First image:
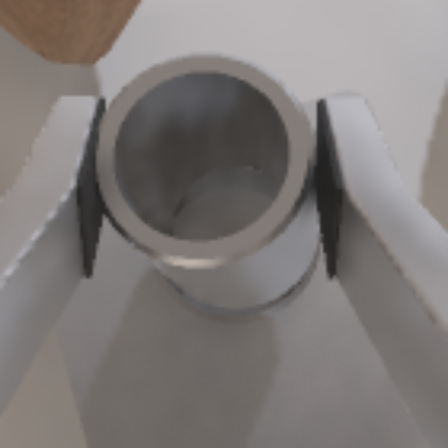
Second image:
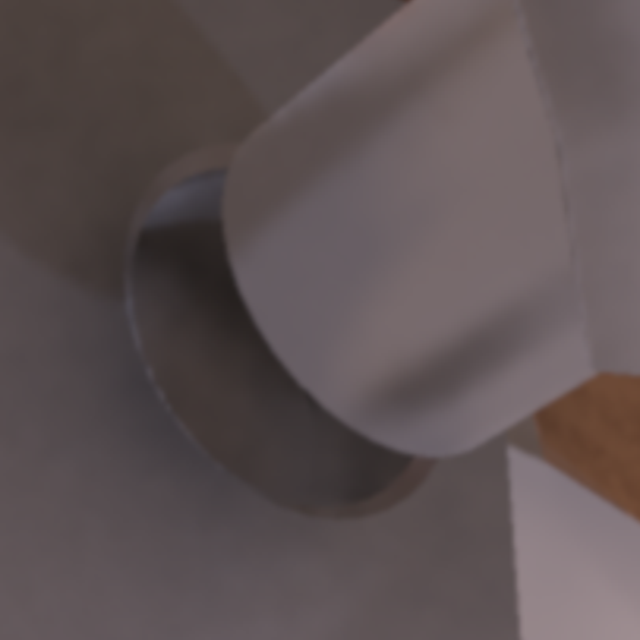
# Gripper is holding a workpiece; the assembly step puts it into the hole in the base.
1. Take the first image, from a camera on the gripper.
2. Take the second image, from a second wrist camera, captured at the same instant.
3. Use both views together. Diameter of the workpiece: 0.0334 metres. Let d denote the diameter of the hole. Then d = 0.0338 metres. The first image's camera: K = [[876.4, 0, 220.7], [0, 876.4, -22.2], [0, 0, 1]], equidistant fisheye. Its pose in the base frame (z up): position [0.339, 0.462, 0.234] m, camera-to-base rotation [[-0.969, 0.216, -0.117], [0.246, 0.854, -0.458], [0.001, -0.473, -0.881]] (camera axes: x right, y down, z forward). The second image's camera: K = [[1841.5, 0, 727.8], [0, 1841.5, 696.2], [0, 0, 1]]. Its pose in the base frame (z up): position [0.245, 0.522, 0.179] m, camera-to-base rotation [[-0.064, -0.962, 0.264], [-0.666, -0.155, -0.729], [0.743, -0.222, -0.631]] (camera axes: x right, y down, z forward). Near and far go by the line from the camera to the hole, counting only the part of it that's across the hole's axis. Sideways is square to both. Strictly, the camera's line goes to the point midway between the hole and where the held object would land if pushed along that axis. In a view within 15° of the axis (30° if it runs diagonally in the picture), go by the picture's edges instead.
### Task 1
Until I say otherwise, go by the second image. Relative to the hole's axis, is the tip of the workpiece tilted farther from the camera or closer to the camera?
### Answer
Closer
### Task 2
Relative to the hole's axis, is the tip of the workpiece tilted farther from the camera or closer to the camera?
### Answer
Closer
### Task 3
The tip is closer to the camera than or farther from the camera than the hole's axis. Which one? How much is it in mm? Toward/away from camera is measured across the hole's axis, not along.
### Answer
Closer, 0.1 mm
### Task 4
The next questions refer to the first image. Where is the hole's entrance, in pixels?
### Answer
(234, 238)
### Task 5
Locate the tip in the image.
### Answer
(236, 227)
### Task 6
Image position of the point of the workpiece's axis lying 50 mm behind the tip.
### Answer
(202, 157)
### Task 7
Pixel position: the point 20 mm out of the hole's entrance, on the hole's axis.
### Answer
(236, 218)
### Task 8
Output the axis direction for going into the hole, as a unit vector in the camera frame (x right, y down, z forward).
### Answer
[0.00, 0.47, 0.88]
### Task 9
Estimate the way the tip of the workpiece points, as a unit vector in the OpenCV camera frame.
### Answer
[0.12, 0.47, 0.87]
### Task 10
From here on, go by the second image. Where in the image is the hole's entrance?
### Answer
(301, 330)
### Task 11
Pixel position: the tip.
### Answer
(379, 286)
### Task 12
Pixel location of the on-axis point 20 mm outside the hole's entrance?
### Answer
(437, 251)
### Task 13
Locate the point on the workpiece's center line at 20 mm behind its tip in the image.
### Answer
(531, 178)
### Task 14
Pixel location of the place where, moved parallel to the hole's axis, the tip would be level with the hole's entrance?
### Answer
(300, 332)
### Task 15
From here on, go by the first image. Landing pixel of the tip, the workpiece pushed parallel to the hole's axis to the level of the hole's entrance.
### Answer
(235, 238)
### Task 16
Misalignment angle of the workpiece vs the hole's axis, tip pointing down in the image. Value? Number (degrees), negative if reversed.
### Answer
0
